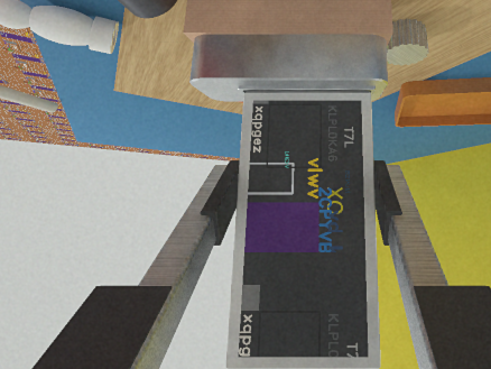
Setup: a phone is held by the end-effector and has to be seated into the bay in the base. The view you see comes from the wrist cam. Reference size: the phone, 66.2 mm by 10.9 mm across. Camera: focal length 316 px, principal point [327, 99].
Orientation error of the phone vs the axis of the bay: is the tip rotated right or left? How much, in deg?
0°
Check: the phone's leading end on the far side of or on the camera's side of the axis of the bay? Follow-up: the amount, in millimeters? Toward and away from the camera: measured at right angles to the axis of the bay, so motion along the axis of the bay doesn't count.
Unclear from this view: somewhere between 2.0 mm to the camera's side and 8.0 mm to the far side. A closer look or another angle would help.
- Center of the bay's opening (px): [307, 93]
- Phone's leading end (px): [308, 93]
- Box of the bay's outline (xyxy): [241, 90, 371, 96]
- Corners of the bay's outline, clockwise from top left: [241, 90], [371, 90], [369, 96], [247, 95]
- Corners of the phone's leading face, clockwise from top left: [246, 91], [369, 91], [367, 95], [249, 95]
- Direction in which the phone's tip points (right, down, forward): [0.00, -0.97, 0.24]
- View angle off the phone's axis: 75°
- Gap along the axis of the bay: 0.2 mm
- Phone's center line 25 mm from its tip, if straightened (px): [307, 140]
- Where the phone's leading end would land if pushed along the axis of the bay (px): [308, 93]
